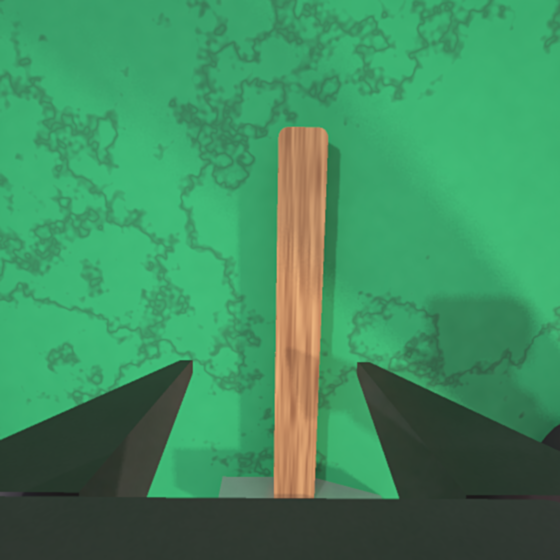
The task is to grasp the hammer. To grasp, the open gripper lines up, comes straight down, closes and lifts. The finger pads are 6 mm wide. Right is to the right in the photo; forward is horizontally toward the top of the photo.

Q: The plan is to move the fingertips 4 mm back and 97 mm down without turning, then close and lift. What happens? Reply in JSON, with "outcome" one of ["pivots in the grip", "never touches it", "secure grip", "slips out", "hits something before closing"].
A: {"outcome": "pivots in the grip"}
